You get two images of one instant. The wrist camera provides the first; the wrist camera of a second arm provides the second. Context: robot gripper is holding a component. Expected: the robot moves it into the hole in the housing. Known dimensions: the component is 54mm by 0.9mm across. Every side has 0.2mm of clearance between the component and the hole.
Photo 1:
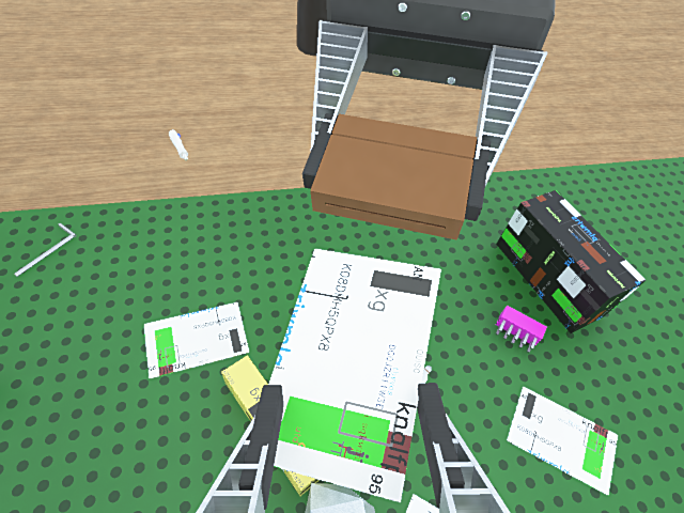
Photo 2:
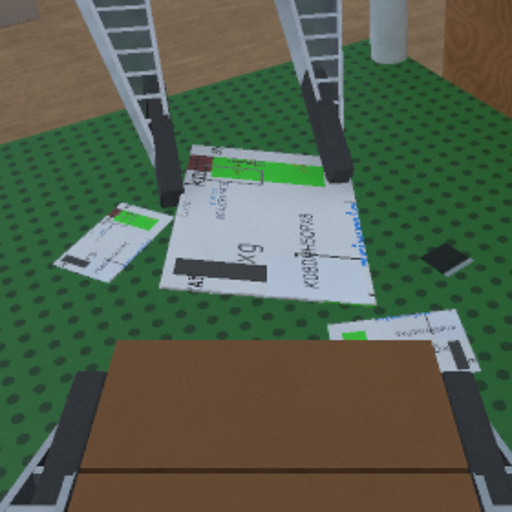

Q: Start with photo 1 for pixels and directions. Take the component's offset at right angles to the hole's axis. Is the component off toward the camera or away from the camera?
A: toward the camera
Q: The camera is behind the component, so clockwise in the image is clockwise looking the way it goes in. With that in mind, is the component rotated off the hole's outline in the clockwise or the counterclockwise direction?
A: It's rotated off in the counterclockwise direction.
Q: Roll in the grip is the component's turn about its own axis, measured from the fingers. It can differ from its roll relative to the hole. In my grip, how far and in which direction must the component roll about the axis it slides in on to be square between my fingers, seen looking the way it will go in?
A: 5.9° clockwise
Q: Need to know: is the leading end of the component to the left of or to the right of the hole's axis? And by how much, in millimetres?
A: 1 mm right
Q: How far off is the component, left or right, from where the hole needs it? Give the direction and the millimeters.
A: 1 mm right
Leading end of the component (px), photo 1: [375, 258]
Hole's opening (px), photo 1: [384, 215]
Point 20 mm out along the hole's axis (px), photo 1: [374, 252]
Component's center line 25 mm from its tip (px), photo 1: [362, 312]
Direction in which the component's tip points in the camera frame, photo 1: [0.25, -0.84, 0.48]
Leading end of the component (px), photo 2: [268, 296]
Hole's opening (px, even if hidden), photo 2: [274, 368]
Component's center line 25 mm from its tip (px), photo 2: [268, 244]
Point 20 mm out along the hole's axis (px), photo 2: [274, 313]
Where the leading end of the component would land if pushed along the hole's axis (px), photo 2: [267, 360]
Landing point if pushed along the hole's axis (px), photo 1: [387, 213]
